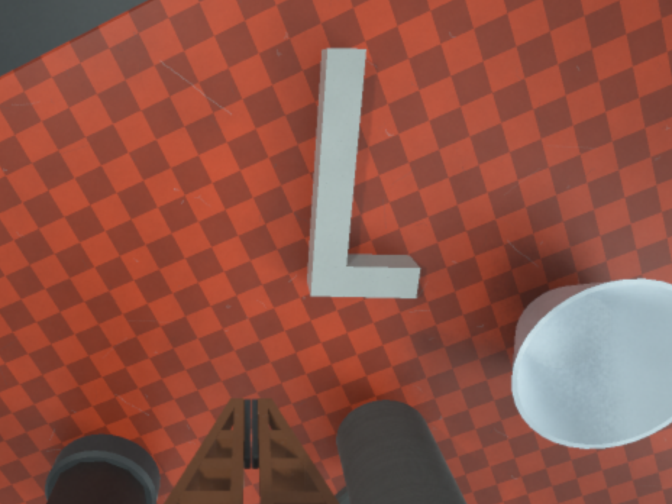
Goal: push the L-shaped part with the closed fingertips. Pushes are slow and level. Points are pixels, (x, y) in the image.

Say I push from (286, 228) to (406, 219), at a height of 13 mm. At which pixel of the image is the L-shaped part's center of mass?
(344, 202)

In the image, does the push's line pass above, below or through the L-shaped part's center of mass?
Below it

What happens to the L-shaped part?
It slides, and turns counterclockwise by about 40° (seen from above).
